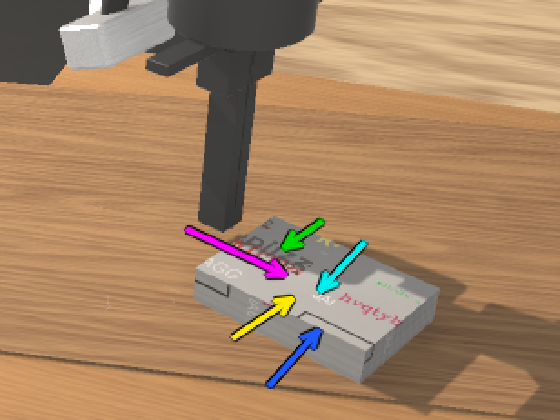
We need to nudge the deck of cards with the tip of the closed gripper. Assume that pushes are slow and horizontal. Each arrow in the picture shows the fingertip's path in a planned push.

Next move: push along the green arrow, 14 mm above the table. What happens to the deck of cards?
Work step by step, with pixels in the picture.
The push goes from (321, 222) to (285, 246).
In the picture, it goes mostly left.
The center of mass is at (313, 294). Projected to the push's height, it's at (314, 287).
The push's line passes above the center of mass.
Pushing left, above the center of mass, turns it counterclockwise.
Answer: It slides, and turns counterclockwise by about 15° (seen from above).
